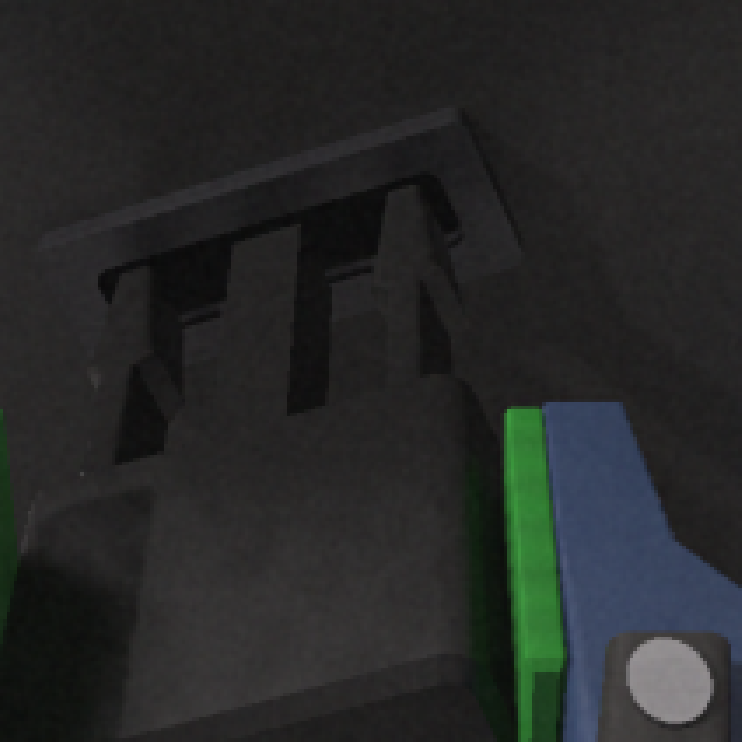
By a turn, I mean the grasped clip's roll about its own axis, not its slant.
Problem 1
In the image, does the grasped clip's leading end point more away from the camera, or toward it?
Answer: away
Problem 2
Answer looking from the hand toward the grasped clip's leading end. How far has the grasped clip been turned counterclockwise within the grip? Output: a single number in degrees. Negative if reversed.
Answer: +20.7
